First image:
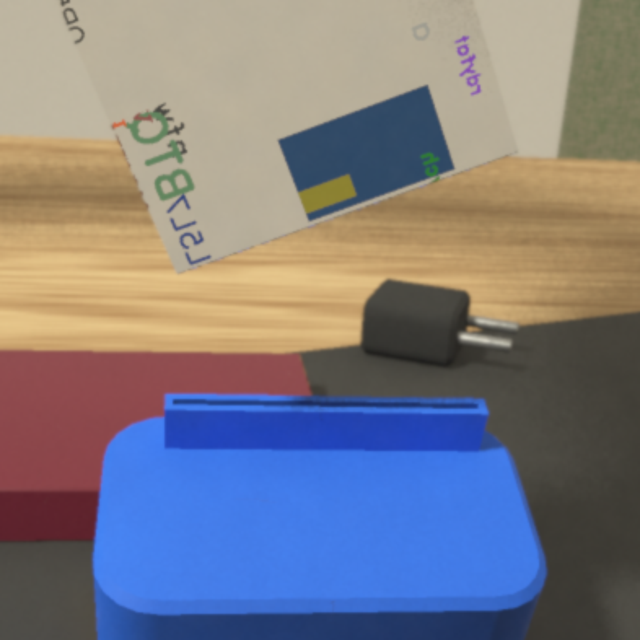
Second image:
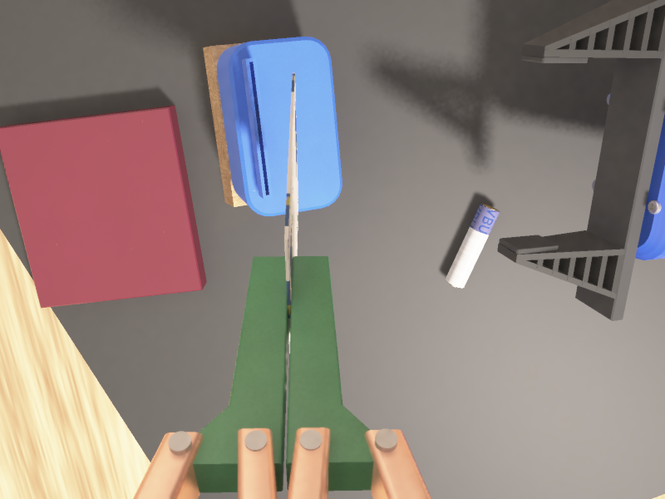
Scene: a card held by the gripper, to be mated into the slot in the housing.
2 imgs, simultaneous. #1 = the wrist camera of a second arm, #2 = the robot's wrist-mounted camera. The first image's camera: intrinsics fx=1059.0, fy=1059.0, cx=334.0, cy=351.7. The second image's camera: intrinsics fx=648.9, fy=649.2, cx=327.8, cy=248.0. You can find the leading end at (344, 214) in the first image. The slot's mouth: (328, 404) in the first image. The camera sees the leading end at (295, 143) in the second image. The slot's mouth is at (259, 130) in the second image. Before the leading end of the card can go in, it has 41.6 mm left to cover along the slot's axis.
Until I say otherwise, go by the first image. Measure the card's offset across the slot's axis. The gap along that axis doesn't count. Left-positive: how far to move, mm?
-1 mm

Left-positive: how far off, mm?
1 mm

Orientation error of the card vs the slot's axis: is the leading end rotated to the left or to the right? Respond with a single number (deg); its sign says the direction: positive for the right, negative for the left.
27

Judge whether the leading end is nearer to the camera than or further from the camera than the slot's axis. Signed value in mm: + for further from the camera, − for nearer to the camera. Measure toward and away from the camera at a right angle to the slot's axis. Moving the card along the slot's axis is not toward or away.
-5

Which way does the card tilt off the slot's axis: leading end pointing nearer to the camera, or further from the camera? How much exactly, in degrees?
Nearer, 14 degrees

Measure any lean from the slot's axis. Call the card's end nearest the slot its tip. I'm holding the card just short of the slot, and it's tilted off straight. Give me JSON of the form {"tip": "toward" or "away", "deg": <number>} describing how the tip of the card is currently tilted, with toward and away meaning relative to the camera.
{"tip": "toward", "deg": 14}
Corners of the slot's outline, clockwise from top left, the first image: (177, 398), (473, 403), (475, 408), (177, 404)
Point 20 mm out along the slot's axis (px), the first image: (340, 313)
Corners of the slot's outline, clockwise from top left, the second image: (249, 64), (253, 63), (269, 192), (265, 193)
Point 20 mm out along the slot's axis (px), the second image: (269, 134)
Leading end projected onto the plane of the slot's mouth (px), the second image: (270, 134)
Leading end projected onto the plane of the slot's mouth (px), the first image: (318, 420)

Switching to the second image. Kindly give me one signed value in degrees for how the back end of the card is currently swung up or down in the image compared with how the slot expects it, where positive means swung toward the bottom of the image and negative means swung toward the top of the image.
+26°

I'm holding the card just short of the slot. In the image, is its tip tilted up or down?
Up
